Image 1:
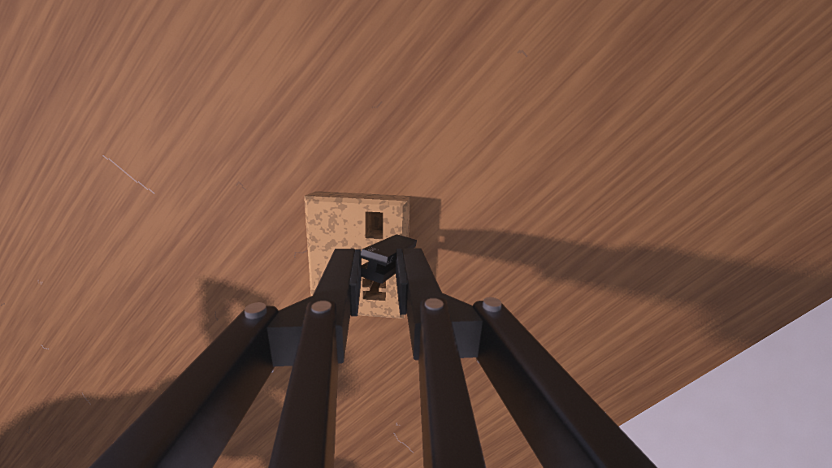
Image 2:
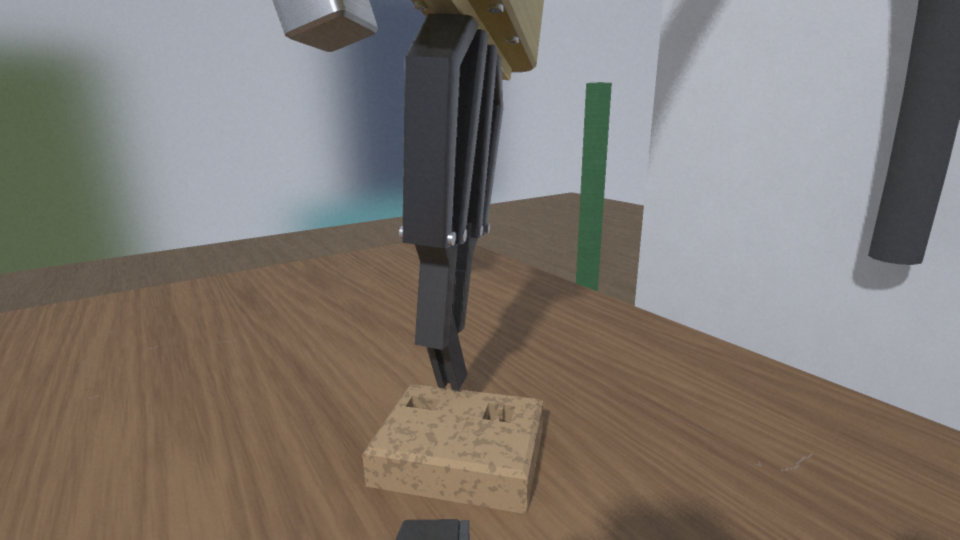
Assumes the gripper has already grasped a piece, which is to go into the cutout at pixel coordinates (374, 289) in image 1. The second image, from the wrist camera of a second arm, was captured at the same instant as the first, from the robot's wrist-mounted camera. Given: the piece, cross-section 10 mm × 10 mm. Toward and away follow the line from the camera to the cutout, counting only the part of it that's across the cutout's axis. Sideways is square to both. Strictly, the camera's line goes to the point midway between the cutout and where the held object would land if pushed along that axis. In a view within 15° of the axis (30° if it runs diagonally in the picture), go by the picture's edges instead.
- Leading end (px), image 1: (404, 247)
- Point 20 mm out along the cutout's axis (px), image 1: (365, 310)
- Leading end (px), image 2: (452, 381)
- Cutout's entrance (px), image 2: (499, 412)
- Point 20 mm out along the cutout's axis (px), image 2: (499, 368)
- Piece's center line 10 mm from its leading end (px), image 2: (448, 363)
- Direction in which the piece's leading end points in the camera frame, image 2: [0.17, 0.85, 0.50]
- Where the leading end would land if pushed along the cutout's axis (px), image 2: (453, 386)
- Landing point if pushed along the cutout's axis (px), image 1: (405, 245)
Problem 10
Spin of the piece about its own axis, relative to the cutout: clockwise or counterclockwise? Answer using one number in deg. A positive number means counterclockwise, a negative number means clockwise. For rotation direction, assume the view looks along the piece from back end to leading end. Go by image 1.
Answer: -9
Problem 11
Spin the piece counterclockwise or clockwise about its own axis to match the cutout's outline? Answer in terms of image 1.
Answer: Counterclockwise
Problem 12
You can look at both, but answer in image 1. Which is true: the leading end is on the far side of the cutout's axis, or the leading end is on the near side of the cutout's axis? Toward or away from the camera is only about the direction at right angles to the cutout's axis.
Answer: Near side
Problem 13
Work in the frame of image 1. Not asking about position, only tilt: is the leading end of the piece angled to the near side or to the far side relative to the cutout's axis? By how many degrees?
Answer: 1° to the far side
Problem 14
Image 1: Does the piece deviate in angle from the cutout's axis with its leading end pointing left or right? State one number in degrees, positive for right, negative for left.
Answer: 15
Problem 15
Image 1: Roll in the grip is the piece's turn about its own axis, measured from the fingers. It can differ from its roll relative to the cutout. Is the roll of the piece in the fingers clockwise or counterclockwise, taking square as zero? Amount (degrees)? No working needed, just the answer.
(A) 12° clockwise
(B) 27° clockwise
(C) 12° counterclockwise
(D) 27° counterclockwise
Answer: A
